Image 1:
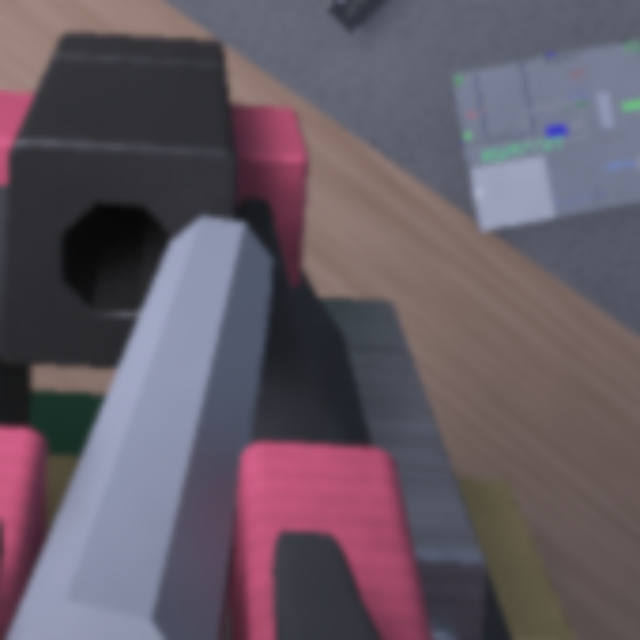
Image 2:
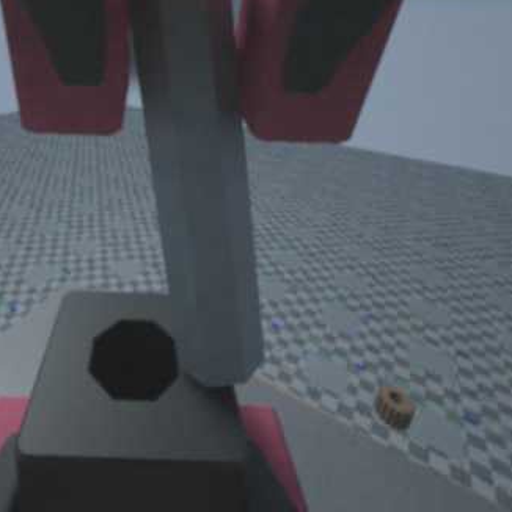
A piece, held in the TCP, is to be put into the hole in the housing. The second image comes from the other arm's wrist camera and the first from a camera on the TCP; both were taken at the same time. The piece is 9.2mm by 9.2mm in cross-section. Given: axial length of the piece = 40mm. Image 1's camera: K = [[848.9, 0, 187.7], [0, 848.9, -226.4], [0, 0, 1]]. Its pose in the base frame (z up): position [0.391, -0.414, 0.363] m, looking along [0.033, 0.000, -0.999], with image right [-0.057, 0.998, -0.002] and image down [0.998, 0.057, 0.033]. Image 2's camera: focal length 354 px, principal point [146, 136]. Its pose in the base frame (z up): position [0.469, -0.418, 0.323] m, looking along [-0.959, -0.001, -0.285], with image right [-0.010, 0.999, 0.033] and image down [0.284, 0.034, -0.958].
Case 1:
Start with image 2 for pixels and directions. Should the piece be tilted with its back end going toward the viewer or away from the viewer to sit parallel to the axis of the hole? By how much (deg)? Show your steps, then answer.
If it were straight, the piece would be seen about 44° from end-on
It's seen about 48° from end-on
Its back end leans 48 - 44 = 4° away from the viewer, so its tip points toward the viewer
Answer: 4 deg toward

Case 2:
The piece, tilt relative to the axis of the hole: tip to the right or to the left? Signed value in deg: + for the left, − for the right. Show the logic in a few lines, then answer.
Tip at [218, 349]
30 mm back along its center line: [186, 80]
If it were straight, that would be at [249, 80]
The difference has a component of 60.8 px to the left
At about 11.01 px/mm, that's 60.8 / 11.01 = 5.5 mm
Its back end leans asin(5.5 / 30) = 11° that way, so its tip points to the right
Answer: -11
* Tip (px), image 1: [219, 272]
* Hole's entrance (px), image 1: [117, 259]
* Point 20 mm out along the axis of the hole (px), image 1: [91, 440]
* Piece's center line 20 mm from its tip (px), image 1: [179, 420]
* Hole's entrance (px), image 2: [136, 355]
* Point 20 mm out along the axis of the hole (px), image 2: [141, 192]
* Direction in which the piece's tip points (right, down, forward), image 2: [0.14, 0.98, 0.17]
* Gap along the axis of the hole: 1.1 mm
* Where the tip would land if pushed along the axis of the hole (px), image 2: [217, 357]
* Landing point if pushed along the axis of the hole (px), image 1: [218, 265]

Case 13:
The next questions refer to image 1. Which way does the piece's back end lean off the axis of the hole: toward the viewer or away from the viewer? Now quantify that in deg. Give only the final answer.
7 deg toward
